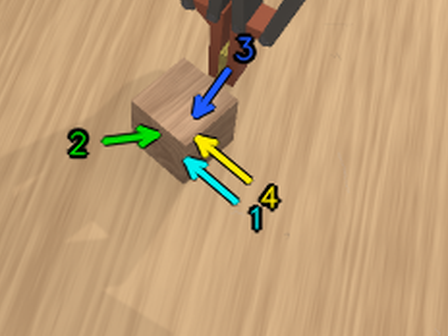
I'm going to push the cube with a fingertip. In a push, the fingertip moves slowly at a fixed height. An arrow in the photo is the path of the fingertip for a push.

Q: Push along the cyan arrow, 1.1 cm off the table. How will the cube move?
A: It slides, and turns clockwise by about 15° (seen from above).
